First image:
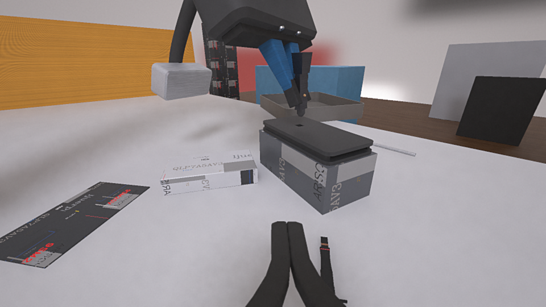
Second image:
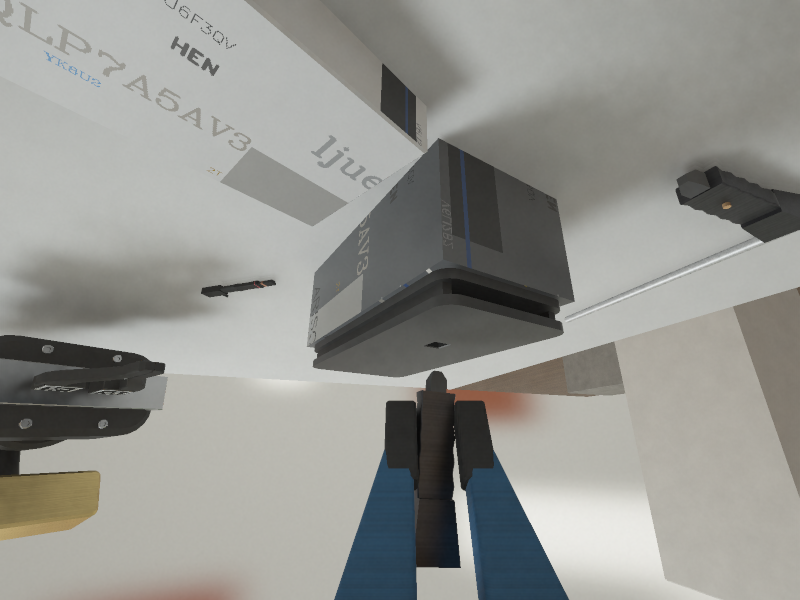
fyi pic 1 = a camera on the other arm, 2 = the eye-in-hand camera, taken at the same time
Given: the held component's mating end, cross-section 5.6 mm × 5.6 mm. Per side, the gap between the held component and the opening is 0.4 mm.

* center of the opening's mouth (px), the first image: (299, 125)
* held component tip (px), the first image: (300, 116)
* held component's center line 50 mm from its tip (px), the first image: (301, 58)
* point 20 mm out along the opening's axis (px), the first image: (300, 104)
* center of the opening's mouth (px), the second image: (437, 345)
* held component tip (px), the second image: (436, 371)
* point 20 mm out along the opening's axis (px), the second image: (438, 404)
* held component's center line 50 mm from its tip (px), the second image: (430, 541)
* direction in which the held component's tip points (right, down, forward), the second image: [0.07, -0.93, 0.37]
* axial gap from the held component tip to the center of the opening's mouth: 9.1 mm
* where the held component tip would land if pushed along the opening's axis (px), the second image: (435, 346)
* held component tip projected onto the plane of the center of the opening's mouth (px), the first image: (300, 125)
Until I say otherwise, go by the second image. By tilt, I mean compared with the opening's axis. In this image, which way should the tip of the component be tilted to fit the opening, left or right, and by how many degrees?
Left, 4 degrees
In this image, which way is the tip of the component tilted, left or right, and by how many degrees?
Right, 4 degrees
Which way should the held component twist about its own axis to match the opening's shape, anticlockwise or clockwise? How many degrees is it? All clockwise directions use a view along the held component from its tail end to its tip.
Hard to tell from this view: somewhere between 40° clockwise and 11° clockwise. A closer look or another angle would help.
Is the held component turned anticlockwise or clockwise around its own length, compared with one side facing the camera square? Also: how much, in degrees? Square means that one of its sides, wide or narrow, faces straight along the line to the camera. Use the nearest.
Can't tell exactly from this view: somewhere between 33° clockwise and 4° clockwise. I'd look again from closer, or from another side.
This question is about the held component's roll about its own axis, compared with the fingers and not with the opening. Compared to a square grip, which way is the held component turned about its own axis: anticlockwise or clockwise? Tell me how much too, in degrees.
Can't tell exactly from this view: somewhere between 28° clockwise and 1° anticlockwise. I'd look again from closer, or from another side.
